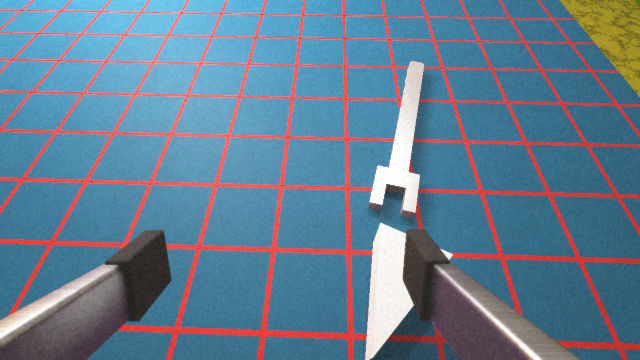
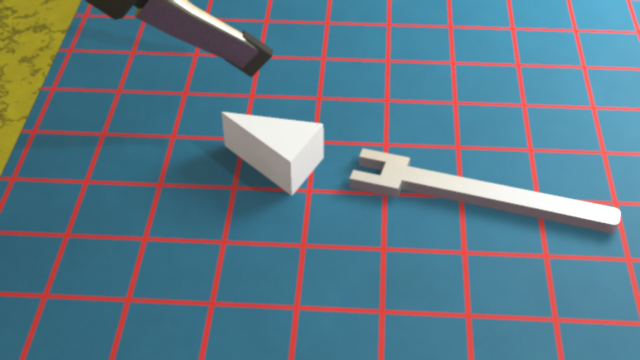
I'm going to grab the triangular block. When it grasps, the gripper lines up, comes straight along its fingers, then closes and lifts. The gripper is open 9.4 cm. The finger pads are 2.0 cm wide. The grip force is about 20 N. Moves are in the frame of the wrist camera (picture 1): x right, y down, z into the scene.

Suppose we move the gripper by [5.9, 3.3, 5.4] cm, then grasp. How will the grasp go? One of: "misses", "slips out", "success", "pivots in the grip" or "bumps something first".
success

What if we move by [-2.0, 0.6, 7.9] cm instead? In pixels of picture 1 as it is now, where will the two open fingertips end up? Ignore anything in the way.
[198, 235] and [341, 235]

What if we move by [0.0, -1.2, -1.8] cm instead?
[143, 232] and [417, 232]

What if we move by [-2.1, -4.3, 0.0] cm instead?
[117, 149] and [352, 148]

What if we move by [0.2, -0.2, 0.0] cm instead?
[172, 252] and [407, 251]
